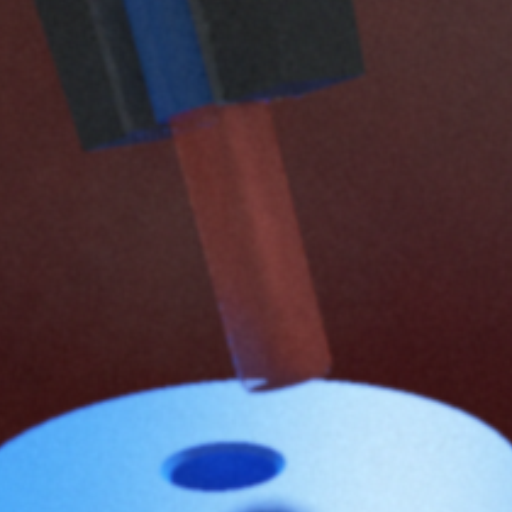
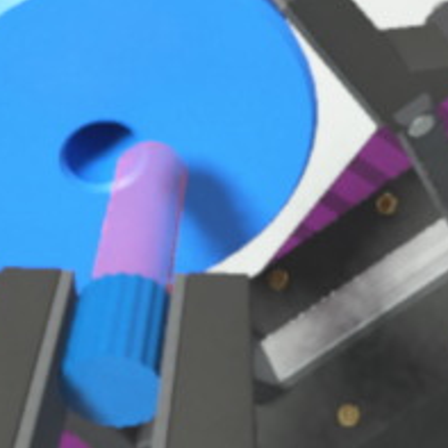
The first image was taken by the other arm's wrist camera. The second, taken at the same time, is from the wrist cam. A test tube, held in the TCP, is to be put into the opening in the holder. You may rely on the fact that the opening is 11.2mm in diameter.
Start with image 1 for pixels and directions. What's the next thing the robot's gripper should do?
Swing the test tube's tail end 12° to the right and 10° nearer to the camera, pivoting on its tip. Shift the test tube 7 mm to the left and 1 mm further from the camera. Then guide it straight in.
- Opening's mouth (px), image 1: (223, 465)
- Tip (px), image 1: (287, 381)
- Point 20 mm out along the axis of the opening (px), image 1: (211, 274)
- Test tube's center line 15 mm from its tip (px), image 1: (249, 232)
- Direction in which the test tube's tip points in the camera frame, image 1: [0.23, 0.95, 0.22]
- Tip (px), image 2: (153, 166)
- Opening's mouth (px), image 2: (104, 156)
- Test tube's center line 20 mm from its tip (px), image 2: (134, 268)
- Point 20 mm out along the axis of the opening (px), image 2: (122, 244)
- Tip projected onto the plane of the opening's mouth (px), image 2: (142, 129)
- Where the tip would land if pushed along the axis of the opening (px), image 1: (291, 466)
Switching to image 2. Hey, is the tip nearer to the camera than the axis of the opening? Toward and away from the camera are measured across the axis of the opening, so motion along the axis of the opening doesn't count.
Yes
